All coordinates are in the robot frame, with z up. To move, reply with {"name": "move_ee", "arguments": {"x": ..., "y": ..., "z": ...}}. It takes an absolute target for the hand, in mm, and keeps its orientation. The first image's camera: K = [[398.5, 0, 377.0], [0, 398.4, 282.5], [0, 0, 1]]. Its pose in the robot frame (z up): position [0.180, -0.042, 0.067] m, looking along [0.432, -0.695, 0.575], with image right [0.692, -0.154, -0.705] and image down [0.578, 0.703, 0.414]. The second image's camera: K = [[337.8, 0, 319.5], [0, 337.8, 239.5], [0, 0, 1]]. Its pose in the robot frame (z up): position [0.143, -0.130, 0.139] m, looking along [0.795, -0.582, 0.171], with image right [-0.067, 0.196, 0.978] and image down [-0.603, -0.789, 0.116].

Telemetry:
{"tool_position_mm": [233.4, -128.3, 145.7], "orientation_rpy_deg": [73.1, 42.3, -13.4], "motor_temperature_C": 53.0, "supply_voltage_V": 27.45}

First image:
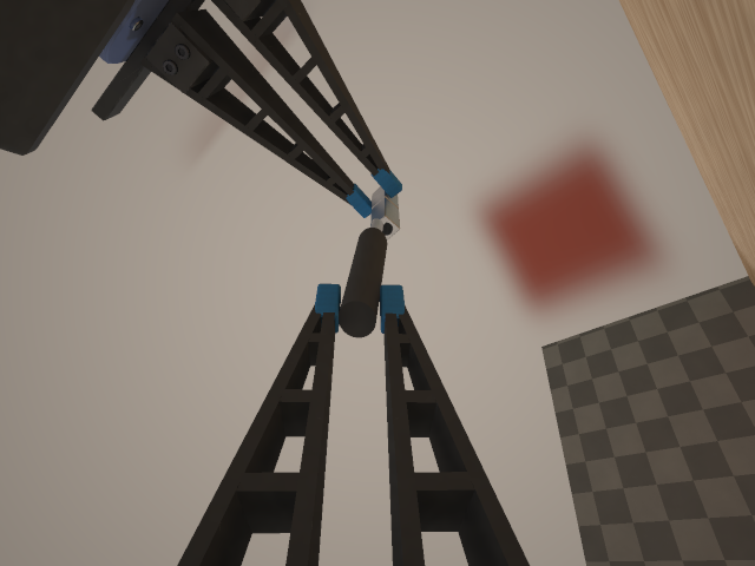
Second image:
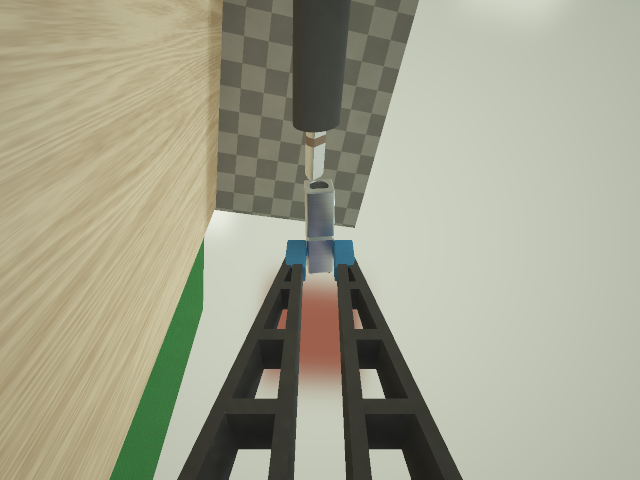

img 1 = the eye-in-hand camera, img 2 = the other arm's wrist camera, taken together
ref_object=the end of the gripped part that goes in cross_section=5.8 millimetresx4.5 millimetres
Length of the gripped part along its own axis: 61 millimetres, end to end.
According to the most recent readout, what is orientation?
[73.1, 42.3, -13.4]
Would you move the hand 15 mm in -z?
{"name": "move_ee", "arguments": {"x": 233.4, "y": -128.3, "z": 130.7}}
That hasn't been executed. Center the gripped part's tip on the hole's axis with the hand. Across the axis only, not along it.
{"name": "move_ee", "arguments": {"x": 240.9, "y": -127.9, "z": 147.7}}
